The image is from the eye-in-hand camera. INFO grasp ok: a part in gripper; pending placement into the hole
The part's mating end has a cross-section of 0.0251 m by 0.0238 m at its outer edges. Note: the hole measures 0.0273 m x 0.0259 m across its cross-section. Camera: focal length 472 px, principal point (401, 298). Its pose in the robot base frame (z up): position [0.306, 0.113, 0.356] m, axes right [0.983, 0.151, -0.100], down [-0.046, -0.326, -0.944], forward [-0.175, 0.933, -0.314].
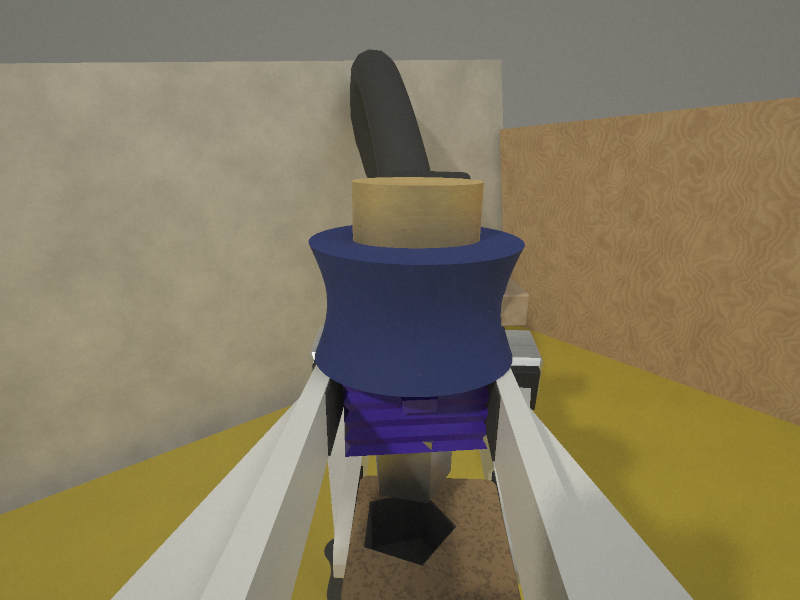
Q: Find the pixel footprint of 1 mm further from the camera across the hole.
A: 2.6
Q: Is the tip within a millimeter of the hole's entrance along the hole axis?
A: No
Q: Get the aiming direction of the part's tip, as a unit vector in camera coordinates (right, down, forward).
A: [-0.02, 0.94, 0.34]
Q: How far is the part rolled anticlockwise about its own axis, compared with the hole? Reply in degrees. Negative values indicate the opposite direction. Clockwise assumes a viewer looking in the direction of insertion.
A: 8
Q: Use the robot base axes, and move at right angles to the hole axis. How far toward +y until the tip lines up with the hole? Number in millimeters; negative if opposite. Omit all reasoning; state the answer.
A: -12.3
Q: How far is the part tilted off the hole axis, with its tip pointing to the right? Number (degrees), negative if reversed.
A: 0
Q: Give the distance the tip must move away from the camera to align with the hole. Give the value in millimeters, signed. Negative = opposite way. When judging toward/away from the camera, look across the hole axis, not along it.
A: -12.3
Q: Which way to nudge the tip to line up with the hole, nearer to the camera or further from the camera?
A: Nearer
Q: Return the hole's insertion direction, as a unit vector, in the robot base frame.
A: [-0.11, 0.00, -0.99]
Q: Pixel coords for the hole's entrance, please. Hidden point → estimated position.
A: (406, 524)
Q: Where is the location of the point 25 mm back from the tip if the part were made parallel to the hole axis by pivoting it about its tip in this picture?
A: (411, 409)
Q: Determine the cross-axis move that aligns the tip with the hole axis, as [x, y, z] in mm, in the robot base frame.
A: [0.8, -12.3, -0.1]
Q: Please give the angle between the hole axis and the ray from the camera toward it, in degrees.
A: 45
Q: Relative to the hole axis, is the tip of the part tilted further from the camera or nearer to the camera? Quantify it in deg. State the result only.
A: 0°
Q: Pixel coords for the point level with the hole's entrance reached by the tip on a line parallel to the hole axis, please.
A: (409, 495)
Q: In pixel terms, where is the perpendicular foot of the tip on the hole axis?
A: (407, 504)
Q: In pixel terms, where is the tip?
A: (410, 476)
